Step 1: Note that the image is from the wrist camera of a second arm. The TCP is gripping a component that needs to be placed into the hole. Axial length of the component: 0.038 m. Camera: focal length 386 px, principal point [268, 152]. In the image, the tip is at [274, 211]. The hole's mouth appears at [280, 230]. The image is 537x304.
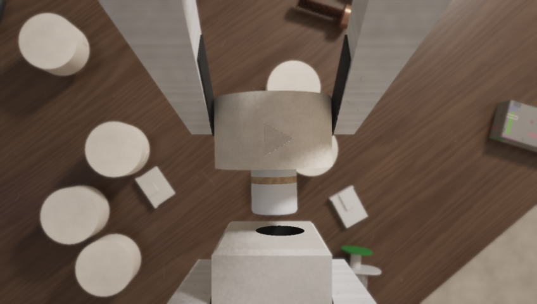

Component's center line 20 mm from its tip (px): [273, 153]
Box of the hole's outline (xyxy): [255, 225, 304, 235]
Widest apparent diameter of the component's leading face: 43 px
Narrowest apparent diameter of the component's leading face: 7 px
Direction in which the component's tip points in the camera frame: [0.02, 1.00, 0.01]
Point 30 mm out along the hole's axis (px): [280, 142]
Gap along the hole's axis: 6.2 mm
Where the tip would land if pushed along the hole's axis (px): [274, 229]
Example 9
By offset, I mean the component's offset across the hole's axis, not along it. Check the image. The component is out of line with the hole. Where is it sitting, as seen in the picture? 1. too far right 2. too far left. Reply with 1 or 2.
2
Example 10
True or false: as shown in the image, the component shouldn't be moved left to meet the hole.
True
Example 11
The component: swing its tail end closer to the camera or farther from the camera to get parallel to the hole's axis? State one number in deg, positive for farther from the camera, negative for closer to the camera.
0.1
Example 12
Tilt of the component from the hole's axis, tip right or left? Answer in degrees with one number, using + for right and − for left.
1.1
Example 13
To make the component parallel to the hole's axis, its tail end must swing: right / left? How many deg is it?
1.1° right
